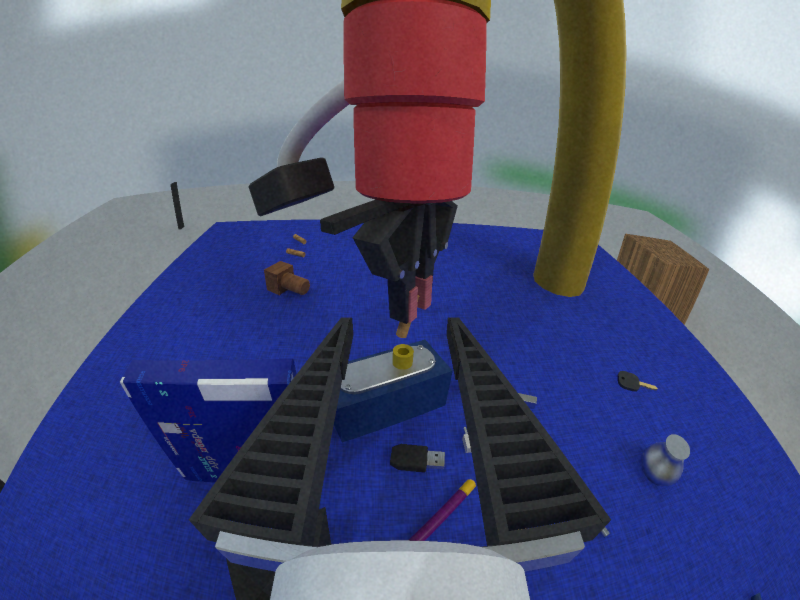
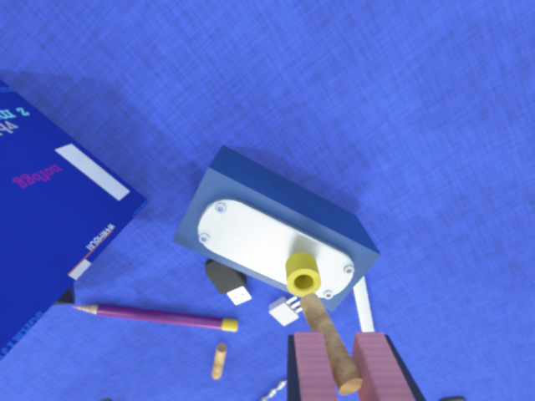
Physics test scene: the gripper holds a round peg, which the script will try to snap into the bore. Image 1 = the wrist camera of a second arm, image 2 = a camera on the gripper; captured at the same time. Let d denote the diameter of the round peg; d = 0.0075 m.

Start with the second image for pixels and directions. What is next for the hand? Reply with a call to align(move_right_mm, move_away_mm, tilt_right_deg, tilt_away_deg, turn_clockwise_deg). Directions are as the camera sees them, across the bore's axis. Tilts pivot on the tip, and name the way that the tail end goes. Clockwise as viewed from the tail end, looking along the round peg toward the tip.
align(-0.7, 2.6, -14, -8, 0)
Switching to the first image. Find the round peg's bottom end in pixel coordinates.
(401, 335)
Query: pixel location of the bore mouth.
(403, 350)
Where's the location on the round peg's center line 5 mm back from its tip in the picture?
(403, 328)
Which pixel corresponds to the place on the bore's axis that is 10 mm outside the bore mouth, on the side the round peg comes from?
(404, 339)
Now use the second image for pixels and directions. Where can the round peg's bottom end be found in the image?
(309, 300)
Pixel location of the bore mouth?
(303, 283)
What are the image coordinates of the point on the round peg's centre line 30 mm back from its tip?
(351, 386)
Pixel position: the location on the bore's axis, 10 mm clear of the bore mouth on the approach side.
(307, 301)
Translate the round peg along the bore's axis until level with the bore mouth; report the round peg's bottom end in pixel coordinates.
(304, 277)
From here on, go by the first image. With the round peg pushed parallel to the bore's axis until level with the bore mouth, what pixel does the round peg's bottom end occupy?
(400, 349)
